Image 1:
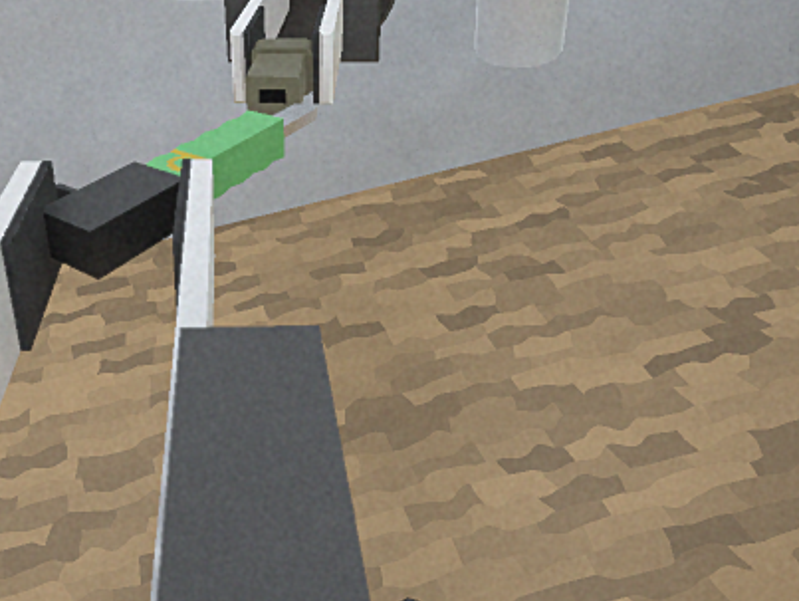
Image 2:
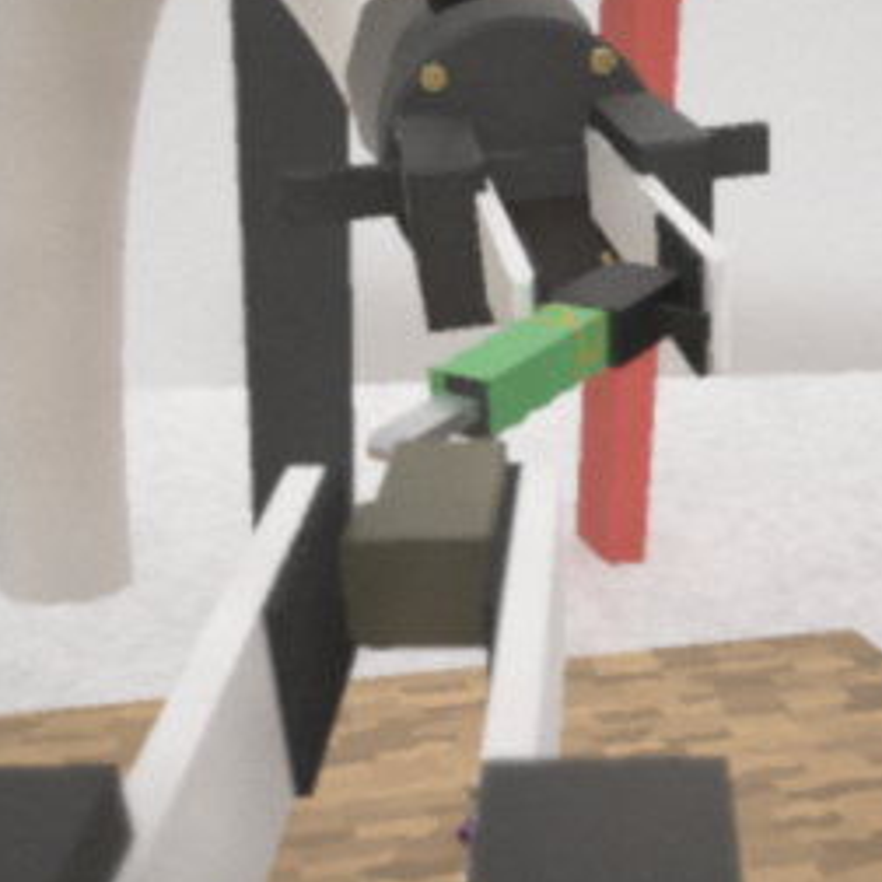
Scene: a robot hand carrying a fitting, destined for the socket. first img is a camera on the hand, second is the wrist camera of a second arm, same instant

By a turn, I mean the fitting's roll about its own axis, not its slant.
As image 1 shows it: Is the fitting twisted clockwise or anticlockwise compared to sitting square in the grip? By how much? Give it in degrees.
4 degrees anticlockwise
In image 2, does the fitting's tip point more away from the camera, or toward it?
Toward
